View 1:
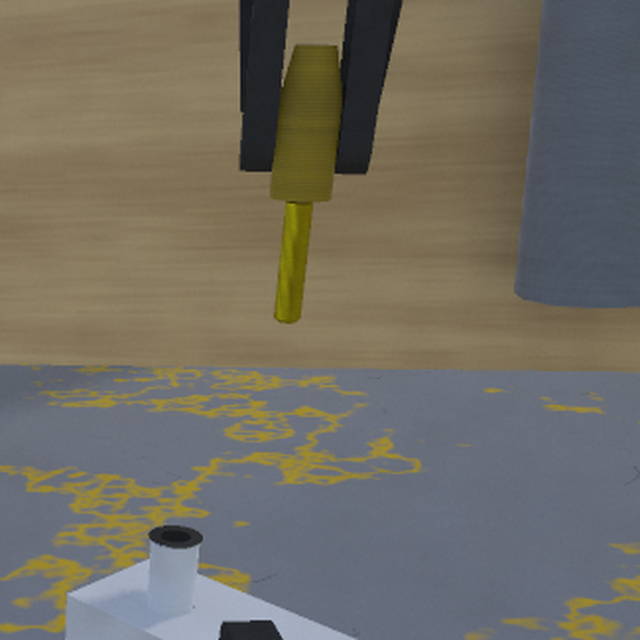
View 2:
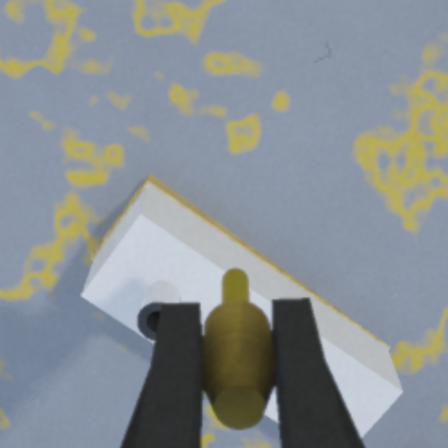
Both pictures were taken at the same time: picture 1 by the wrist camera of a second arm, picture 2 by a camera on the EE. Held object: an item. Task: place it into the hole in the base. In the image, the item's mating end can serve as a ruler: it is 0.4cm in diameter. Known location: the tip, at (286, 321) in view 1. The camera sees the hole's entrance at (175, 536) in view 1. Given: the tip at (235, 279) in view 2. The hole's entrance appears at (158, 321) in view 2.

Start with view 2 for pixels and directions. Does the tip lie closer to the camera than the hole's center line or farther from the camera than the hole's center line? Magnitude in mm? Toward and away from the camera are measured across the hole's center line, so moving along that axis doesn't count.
20.8 mm closer
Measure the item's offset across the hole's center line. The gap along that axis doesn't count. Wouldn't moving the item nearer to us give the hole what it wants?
No
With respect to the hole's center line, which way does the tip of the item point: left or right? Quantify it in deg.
0°
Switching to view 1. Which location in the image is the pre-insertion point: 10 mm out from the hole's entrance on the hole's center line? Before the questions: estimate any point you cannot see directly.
(180, 473)
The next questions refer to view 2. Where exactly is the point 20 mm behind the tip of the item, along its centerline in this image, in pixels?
(237, 337)
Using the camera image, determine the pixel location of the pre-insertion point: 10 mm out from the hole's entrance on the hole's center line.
(155, 345)
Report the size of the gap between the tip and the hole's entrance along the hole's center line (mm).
28.2
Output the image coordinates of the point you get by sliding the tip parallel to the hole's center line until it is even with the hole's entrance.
(233, 219)
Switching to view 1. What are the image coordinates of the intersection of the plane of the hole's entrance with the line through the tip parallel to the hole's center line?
(268, 494)
